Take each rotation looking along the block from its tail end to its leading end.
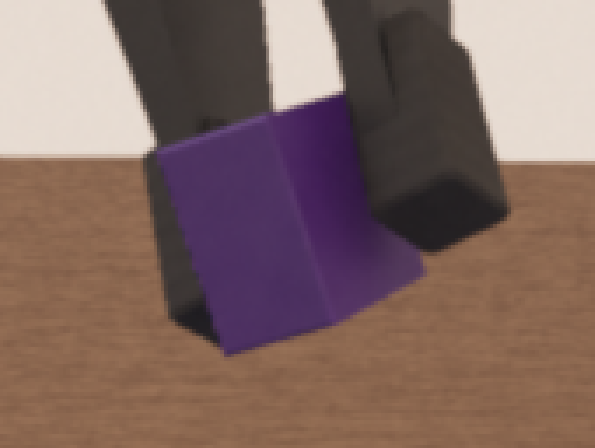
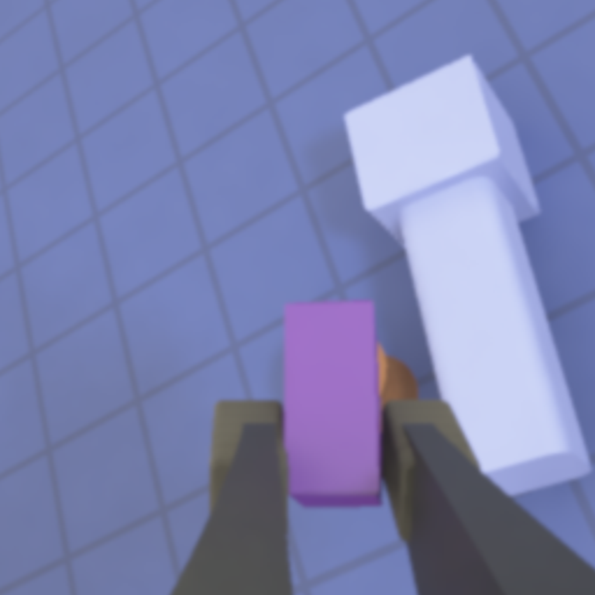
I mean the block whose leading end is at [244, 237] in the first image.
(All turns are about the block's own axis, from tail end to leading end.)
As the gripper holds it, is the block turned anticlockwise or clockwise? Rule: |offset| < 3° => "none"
Anticlockwise
